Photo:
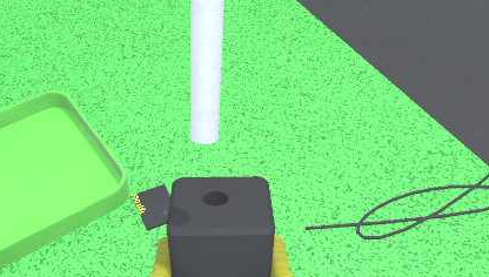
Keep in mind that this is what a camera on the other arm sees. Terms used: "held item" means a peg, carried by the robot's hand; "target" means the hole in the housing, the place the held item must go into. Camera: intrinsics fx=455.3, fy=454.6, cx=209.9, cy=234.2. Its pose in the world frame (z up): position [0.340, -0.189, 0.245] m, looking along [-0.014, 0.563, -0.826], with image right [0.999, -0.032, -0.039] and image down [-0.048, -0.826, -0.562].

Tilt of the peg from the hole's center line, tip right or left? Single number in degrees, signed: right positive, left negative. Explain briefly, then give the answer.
Tip at (204, 138)
20 mm back along its center line: (206, 33)
If it were straight, that would be at (200, 36)
The difference has a component of 6.0 px right
At about 5.63 px/mm, that's 6.0 / 5.63 = 1.1 mm
Its back end leans asin(1.1 / 20) = 3° that way, so its tip points left
Answer: -3

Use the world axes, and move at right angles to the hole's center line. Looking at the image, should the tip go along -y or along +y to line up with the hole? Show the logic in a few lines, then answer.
Move right ≈ 2.2 mm, along [1.00, -0.01, -0.02]
Move to the far side ≈ 10.0 mm, along [0.01, 0.97, -0.26]
y: 2.2 × -0.01 + 10.0 × 0.97 = 9.7 mm
Answer: +y

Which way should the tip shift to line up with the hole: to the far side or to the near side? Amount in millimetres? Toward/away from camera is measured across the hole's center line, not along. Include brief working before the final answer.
Tip at (204, 138), hole at (215, 196)
Gap along the axis ≈ 22.1 mm
Pushed straight in, it lands at (207, 222)
Its miss has a component of 24.9 px to the near side
Scale that way ≈ 2.49 px/mm
Offset = 24.9 / 2.49 = 10.0 mm
Answer: 10.0 mm to the far side

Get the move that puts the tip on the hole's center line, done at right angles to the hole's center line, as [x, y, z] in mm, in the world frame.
[2.3, 9.6, -2.6]

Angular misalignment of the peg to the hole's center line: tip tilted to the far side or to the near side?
near side

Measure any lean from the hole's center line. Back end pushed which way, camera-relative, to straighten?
Toward the camera.

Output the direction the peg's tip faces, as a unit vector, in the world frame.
[-0.08, -0.35, -0.93]
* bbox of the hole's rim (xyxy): [203, 189, 228, 204]
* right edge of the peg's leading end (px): (218, 138)
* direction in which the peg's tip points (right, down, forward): [-0.03, 0.82, 0.57]
